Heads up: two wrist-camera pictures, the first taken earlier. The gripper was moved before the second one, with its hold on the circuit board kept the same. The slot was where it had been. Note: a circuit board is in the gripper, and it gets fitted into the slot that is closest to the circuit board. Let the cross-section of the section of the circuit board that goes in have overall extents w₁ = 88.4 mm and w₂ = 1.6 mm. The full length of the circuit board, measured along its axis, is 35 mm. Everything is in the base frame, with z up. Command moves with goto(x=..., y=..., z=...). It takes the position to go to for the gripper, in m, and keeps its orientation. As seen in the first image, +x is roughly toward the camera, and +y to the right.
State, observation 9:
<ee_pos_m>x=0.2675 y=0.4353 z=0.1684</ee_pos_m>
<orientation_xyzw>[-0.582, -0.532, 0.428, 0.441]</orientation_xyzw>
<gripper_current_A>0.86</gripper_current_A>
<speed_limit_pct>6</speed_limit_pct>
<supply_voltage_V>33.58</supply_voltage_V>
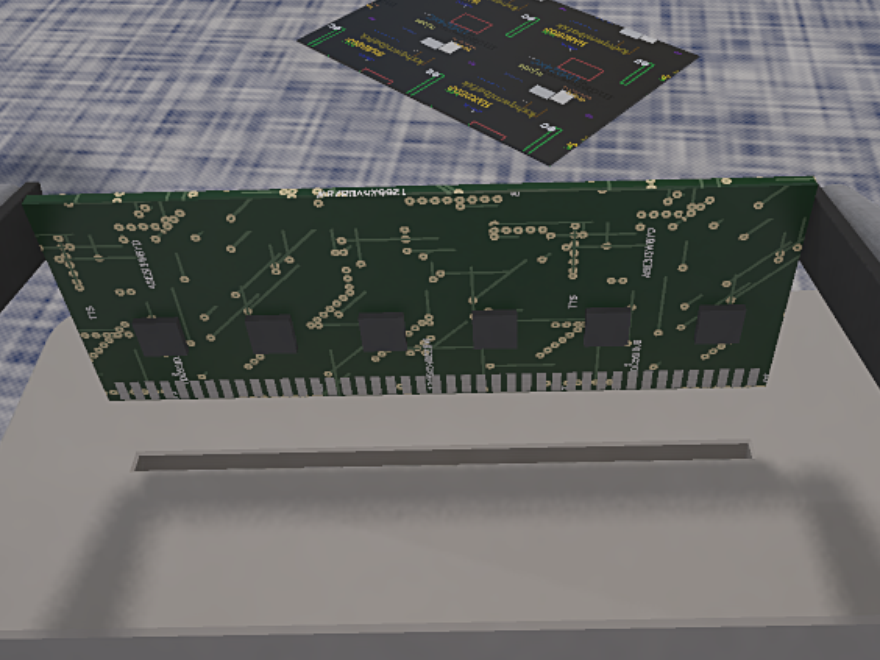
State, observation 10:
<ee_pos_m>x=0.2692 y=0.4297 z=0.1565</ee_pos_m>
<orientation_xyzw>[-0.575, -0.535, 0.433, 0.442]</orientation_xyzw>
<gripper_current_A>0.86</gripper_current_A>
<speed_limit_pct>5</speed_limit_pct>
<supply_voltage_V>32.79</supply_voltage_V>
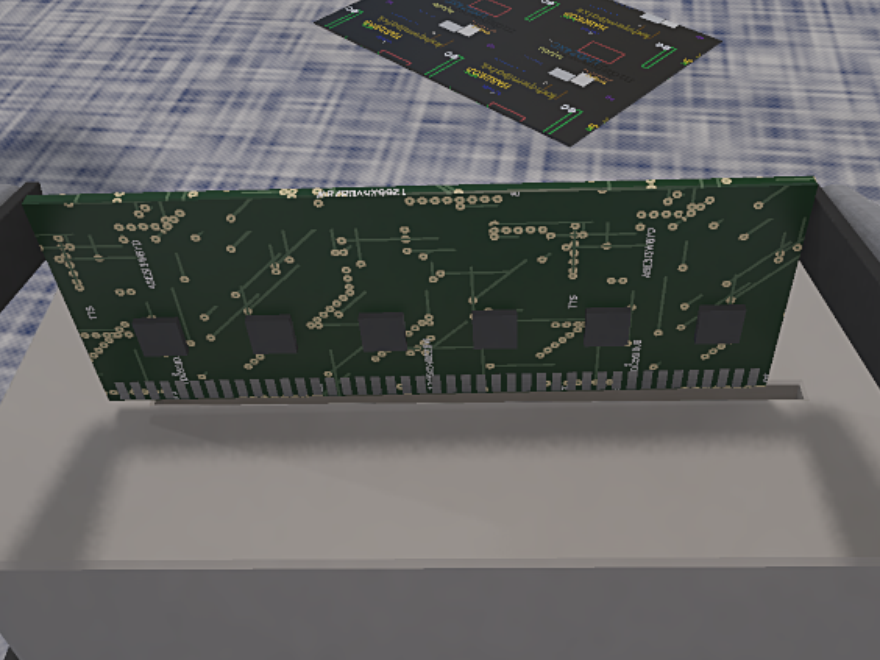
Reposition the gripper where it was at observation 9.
goto(x=0.2675, y=0.4353, z=0.1684)
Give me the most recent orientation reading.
[-0.575, -0.535, 0.433, 0.442]
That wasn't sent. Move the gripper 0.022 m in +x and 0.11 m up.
goto(x=0.2912, y=0.4297, z=0.2665)
